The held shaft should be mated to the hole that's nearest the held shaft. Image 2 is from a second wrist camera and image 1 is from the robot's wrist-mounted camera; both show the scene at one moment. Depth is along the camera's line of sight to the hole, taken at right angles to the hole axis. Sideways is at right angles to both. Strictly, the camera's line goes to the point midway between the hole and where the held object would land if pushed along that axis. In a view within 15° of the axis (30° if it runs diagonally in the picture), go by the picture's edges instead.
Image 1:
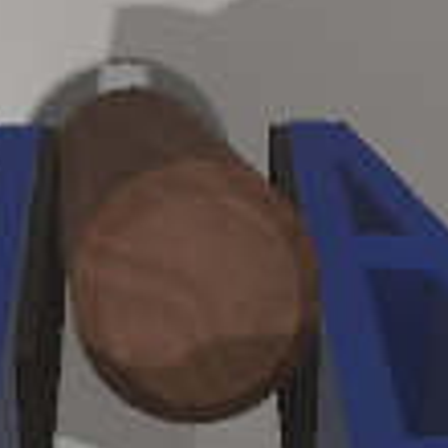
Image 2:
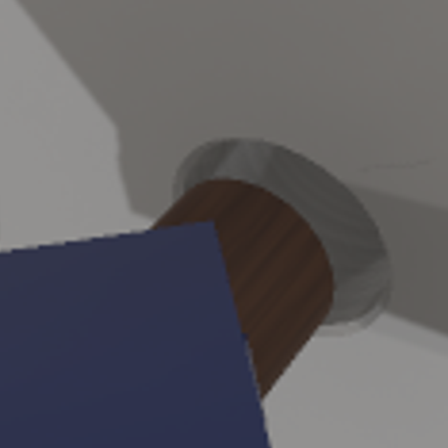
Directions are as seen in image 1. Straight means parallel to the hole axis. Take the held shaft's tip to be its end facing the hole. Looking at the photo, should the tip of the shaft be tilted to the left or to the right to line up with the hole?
To the right.

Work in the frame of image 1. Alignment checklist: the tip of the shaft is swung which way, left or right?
left

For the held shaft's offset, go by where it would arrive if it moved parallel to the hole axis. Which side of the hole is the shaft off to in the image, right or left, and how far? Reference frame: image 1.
Right, 0.9 mm

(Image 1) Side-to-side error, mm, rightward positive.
0.9 mm
